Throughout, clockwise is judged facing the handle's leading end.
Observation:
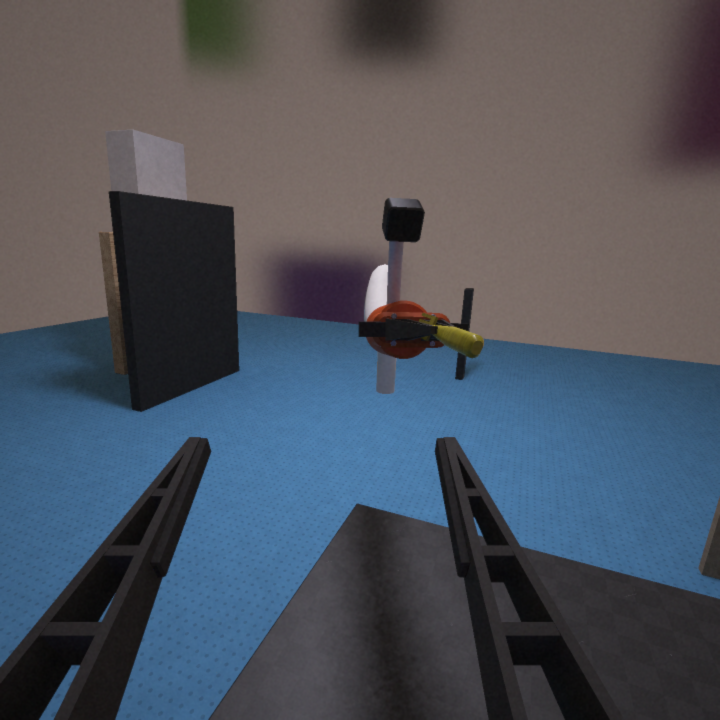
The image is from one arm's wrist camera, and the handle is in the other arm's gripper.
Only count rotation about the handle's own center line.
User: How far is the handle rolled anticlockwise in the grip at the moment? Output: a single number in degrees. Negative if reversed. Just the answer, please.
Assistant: -21

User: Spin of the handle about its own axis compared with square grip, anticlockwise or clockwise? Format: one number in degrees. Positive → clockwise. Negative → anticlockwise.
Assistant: 21
